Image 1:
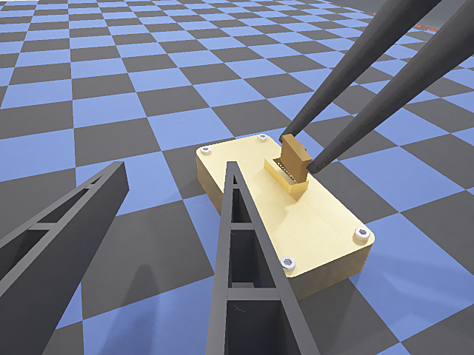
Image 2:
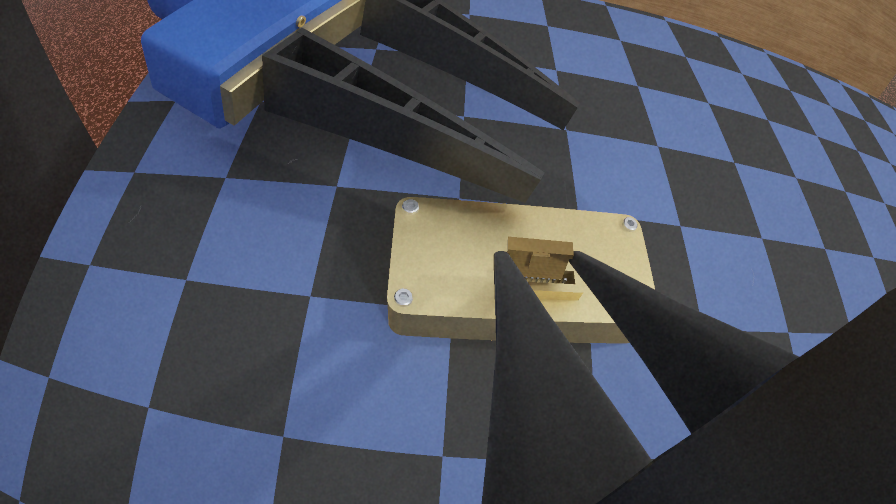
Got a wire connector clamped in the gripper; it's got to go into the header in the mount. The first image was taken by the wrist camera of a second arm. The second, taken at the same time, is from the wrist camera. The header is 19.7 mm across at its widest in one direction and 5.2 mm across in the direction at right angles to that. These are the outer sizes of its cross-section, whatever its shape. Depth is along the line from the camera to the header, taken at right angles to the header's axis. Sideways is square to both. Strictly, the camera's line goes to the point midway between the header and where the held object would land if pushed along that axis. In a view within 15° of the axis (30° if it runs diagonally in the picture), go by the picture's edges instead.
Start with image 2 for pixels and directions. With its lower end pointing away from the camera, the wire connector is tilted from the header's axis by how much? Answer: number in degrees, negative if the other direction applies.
0
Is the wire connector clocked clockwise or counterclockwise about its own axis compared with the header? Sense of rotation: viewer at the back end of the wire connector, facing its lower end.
Clockwise
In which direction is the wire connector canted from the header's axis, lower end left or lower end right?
Right
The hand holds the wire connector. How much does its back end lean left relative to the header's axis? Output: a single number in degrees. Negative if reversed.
6
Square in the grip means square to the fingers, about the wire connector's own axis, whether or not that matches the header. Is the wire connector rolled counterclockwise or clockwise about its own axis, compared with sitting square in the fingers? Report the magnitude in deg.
Clockwise, 6 degrees
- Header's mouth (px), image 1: (286, 168)
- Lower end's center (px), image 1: (292, 170)
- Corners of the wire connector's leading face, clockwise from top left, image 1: (279, 160), (287, 158), (305, 182), (297, 184)
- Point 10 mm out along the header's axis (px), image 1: (288, 151)
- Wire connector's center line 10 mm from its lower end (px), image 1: (295, 155)
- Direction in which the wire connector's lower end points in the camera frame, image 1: [-0.02, 0.73, 0.68]
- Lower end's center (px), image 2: (533, 272)
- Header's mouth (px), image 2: (547, 276)
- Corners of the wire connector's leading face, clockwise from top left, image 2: (505, 264), (560, 268), (561, 280), (505, 275)
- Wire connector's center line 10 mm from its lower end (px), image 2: (538, 254)
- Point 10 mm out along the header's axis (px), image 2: (555, 261)
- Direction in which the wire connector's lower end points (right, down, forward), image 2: [0.00, 0.58, 0.82]
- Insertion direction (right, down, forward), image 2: [-0.08, 0.53, 0.84]
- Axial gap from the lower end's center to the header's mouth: 2.1 mm
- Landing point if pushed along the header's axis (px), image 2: (531, 275)
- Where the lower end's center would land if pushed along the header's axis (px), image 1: (291, 174)
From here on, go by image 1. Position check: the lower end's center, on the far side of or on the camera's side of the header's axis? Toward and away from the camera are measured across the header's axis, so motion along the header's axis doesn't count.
Camera's side
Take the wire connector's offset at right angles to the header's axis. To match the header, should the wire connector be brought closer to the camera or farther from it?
Farther
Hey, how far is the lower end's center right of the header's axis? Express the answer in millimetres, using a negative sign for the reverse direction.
3.3
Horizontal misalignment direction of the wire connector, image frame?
right
